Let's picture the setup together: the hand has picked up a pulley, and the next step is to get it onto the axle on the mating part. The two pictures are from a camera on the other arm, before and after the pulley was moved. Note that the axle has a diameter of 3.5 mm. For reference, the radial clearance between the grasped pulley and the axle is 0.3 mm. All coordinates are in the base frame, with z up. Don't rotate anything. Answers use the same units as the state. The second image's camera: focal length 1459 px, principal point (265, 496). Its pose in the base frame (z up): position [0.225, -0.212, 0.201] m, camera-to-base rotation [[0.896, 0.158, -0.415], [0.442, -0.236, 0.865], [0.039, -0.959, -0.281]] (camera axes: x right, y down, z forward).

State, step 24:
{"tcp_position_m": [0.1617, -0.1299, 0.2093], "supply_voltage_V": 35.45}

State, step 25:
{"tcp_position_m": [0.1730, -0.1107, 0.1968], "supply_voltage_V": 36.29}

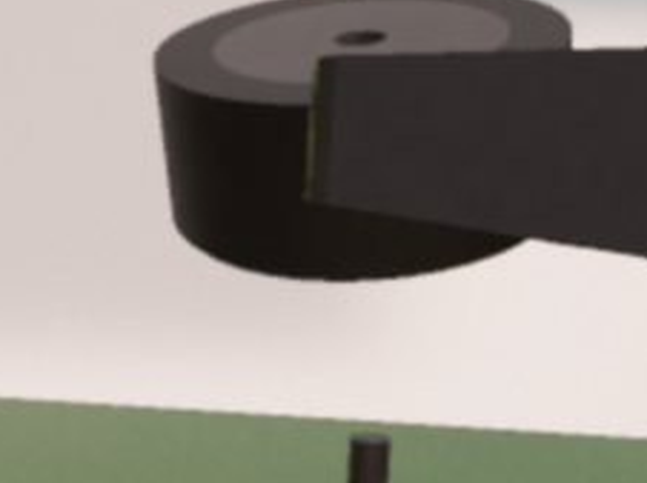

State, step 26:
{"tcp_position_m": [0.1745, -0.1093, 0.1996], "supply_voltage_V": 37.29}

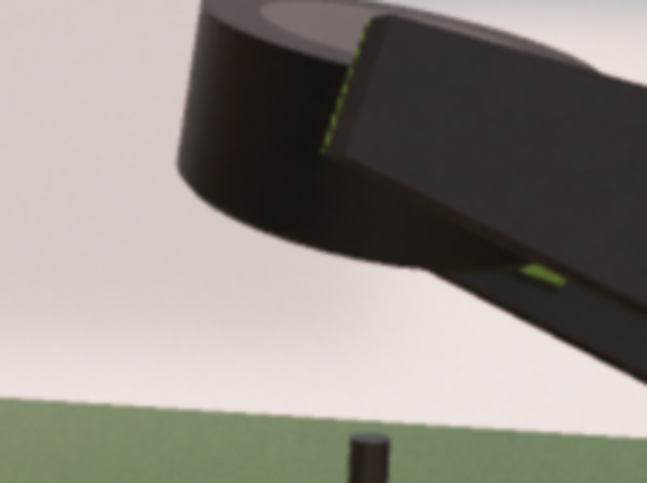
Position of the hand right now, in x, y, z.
[0.1745, -0.1093, 0.1996]
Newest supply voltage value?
37.29 V
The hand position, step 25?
[0.1730, -0.1107, 0.1968]
